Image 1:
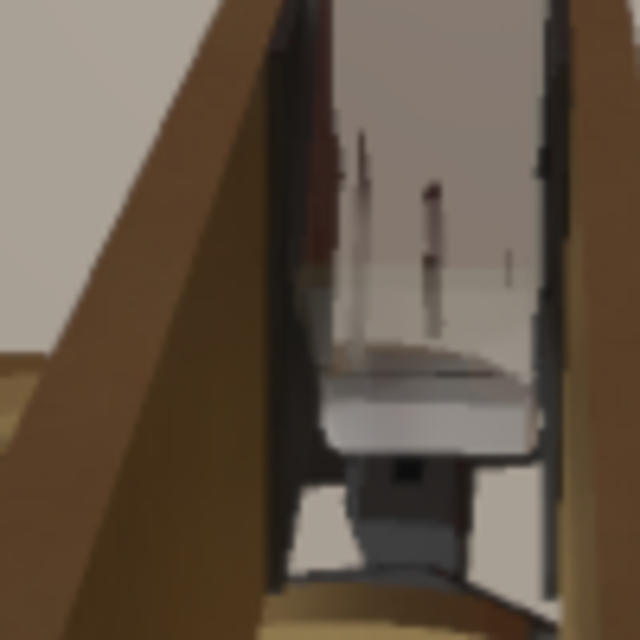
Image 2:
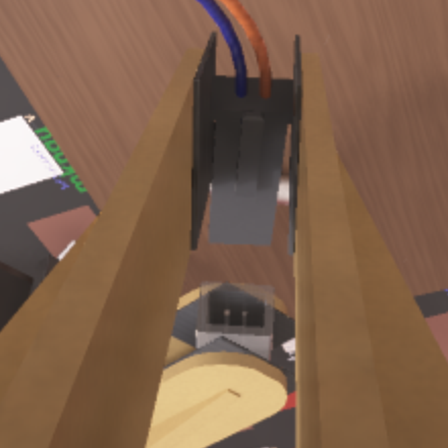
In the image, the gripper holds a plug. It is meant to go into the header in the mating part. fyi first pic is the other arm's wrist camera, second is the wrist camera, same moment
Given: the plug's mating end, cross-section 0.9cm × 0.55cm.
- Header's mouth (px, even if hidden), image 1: (437, 307)
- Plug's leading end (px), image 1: (411, 438)
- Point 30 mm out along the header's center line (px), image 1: (448, 468)
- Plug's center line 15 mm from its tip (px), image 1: (419, 492)
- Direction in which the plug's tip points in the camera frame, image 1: [0.01, -0.47, -0.88]
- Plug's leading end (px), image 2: (239, 229)
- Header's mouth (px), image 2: (236, 308)
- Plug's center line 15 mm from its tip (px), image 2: (246, 162)
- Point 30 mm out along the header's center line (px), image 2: (240, 194)
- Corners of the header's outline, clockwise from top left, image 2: (209, 289), (265, 293), (264, 327), (205, 323)
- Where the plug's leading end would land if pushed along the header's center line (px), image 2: (236, 318)
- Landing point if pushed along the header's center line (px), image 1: (394, 303)
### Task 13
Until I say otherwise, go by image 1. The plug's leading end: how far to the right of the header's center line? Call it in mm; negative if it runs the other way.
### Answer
-2
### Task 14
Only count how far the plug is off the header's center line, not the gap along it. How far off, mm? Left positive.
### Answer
2 mm
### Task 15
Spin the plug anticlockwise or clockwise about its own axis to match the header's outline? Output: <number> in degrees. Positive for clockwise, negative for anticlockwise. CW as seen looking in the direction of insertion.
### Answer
3
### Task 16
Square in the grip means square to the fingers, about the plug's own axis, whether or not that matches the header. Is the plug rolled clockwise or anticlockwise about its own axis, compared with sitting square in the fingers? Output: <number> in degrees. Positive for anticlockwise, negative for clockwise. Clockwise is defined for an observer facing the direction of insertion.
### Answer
3
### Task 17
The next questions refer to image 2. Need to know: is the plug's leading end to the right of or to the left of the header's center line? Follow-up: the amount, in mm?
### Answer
0 mm
